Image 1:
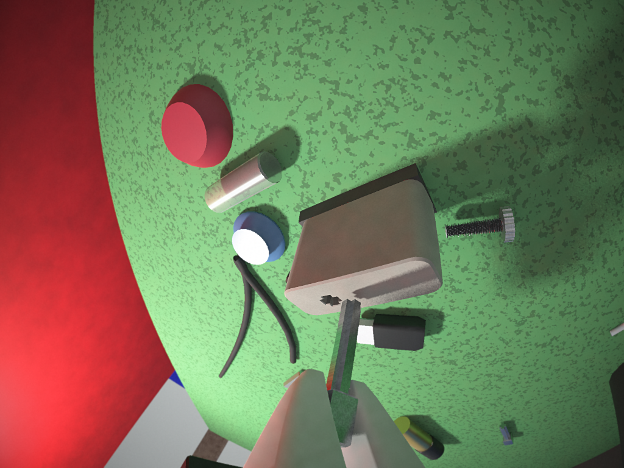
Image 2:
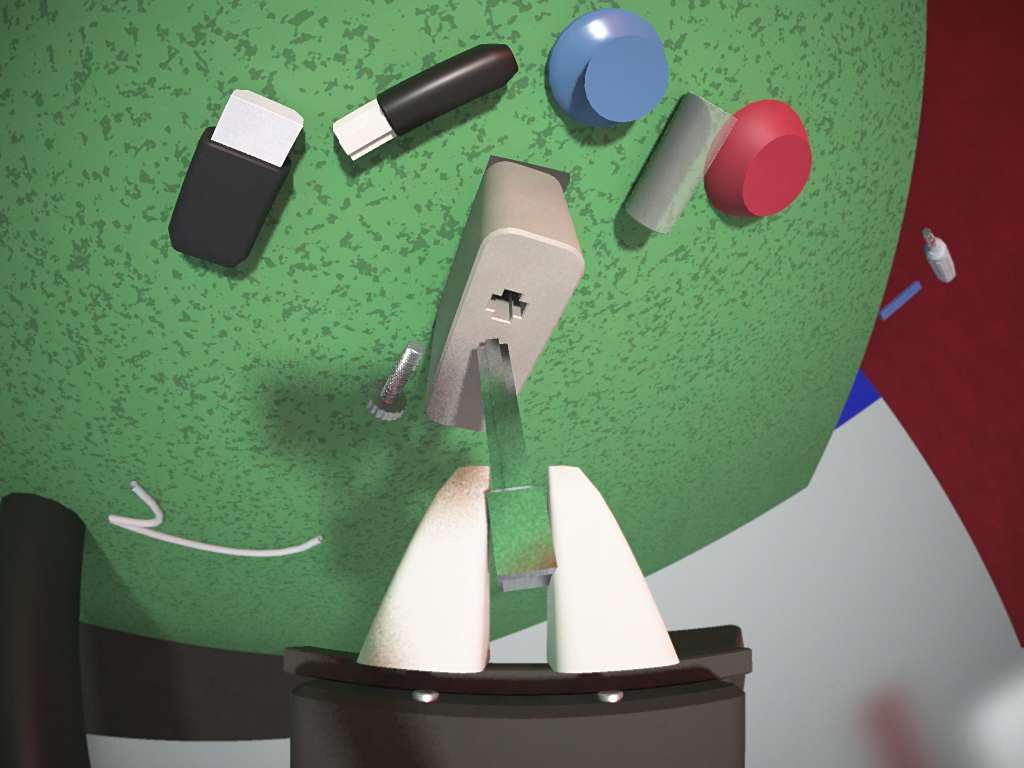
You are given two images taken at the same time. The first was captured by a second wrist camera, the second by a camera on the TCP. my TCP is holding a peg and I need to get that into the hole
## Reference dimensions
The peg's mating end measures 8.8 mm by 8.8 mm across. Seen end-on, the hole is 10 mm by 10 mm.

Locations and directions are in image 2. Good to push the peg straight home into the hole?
No. Tilt the peg's rear end 6° left and 6° closer to the camera, pivoting on its tip. Roll it 20° clockwise, as seen from its rear end. Move the peg 4.4 mm right and 11.7 mm closer to the camera. Then guide it straight in.
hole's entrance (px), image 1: (331, 300)
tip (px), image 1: (351, 304)
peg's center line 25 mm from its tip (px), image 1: (344, 350)
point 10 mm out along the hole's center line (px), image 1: (328, 318)
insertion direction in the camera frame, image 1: [0.18, -0.73, 0.65]
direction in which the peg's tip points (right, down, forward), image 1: [0.21, -0.62, 0.75]
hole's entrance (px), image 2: (507, 306)
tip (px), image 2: (492, 348)
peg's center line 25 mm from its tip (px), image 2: (502, 422)
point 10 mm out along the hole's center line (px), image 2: (508, 329)
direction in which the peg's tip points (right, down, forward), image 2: [-0.13, -0.78, 0.61]
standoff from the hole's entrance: 4.2 mm
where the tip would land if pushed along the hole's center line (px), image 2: (492, 339)
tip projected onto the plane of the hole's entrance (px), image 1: (352, 296)
